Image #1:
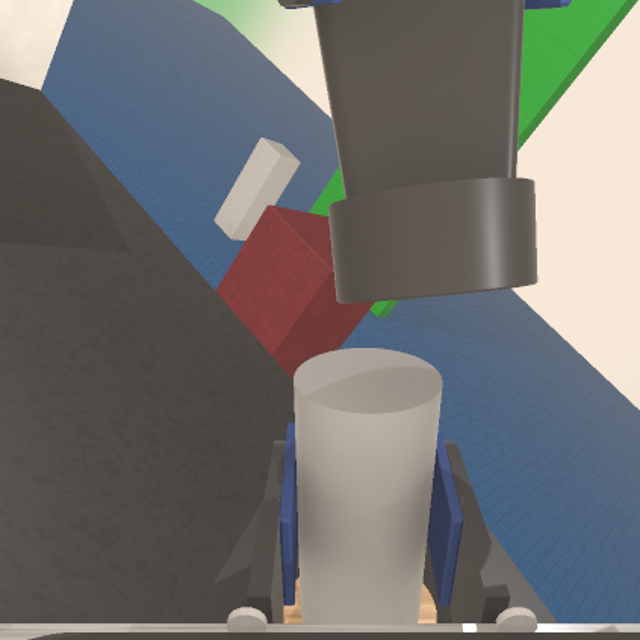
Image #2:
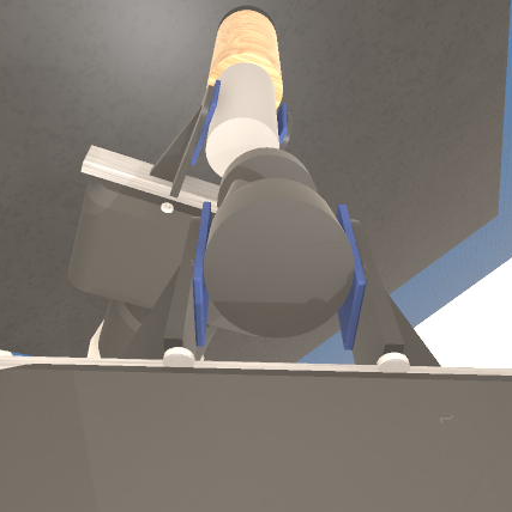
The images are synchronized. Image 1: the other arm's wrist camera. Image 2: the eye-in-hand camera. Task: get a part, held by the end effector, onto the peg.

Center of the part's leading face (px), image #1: (434, 293)
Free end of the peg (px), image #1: (367, 377)
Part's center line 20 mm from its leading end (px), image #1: (426, 153)
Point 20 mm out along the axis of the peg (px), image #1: (371, 260)
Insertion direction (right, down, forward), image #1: [0.00, 0.86, 0.51]
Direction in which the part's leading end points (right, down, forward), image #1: [0.10, 0.97, 0.22]
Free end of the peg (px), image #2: (242, 151)
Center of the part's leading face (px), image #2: (266, 193)
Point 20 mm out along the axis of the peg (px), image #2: (241, 182)
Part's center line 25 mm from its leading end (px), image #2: (269, 215)
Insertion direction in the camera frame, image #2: [0.02, -0.57, 0.82]
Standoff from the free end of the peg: 16 mm
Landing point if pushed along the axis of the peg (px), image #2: (265, 168)
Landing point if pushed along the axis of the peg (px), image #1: (426, 386)
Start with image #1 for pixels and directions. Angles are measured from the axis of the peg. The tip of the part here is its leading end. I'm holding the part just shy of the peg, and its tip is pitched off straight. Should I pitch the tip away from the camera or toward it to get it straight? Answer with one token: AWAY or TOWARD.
AWAY
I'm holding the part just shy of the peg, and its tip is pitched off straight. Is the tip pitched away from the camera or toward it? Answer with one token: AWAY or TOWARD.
TOWARD
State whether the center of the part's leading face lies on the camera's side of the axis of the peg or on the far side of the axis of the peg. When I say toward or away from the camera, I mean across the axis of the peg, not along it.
Camera's side
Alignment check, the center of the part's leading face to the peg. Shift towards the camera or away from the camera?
Away
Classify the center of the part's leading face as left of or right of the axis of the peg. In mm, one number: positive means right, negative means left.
10
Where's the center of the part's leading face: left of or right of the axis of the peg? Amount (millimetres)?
10 mm right
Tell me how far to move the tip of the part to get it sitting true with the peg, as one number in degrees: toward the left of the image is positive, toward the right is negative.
8°
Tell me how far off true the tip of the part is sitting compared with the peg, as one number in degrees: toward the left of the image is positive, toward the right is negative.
-8°
